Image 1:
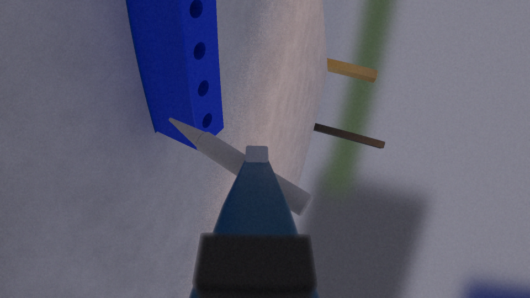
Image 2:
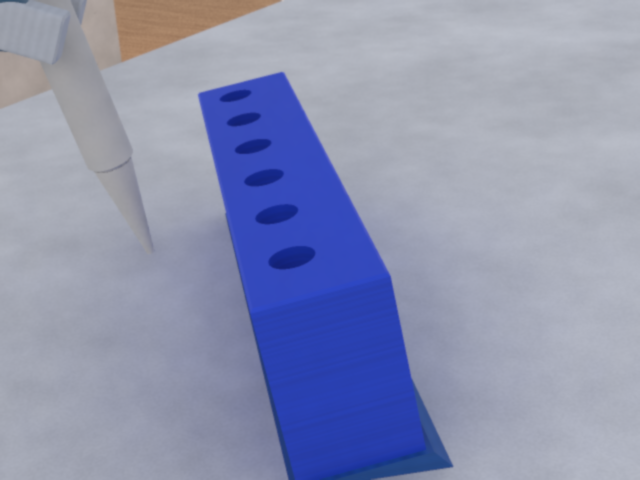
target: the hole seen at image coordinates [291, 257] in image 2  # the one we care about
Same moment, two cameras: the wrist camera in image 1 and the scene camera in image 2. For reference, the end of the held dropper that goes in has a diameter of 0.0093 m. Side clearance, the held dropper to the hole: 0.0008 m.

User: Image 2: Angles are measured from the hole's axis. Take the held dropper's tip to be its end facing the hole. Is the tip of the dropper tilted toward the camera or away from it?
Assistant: away
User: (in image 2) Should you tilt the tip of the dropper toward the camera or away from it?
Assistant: toward
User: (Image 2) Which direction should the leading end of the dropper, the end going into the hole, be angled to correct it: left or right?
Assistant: left
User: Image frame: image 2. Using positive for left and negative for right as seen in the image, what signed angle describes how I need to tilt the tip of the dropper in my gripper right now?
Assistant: 5°
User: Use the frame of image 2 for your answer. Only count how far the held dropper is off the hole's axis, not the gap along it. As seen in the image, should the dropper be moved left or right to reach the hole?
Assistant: Right
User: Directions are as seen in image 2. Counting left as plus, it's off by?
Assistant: 30.9 mm
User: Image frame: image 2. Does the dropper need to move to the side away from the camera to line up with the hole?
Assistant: No
